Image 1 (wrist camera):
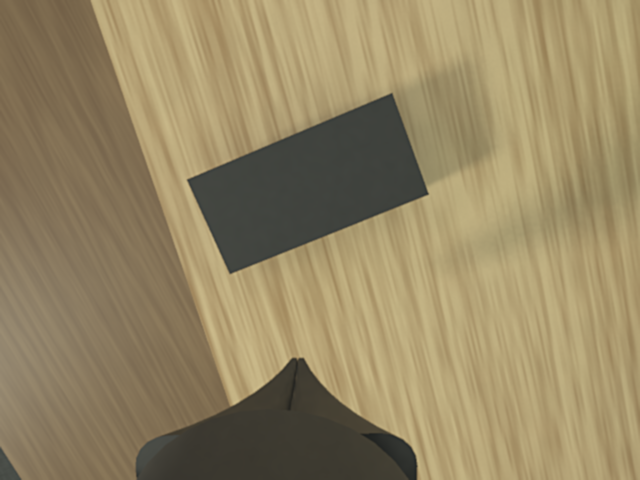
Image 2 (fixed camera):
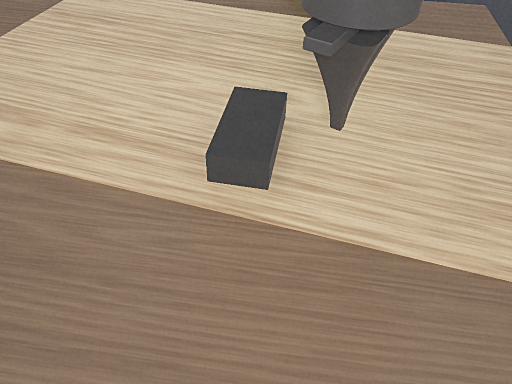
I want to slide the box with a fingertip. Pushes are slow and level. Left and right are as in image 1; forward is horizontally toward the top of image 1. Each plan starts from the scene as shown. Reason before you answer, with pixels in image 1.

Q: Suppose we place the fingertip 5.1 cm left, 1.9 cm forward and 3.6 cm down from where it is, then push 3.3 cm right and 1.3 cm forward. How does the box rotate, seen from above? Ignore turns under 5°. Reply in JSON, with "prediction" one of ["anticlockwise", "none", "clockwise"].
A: Center of mass: [308, 186]
Path: [186, 286] to [261, 256]
Looking along the push, its line passes 2.0 cm right of the center of mass.
Pushing on the right turns it counterclockwise.
Answer: {"prediction": "anticlockwise"}

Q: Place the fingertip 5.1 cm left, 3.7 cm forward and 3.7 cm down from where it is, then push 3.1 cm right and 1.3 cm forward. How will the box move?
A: Center of mass: [308, 186]
Path: [184, 244] to [255, 215]
Looking along the push, its line passes 0.3 cm right of the center of mass.
That leaves almost no lever to turn it.
Answer: It slides along with almost no turn.
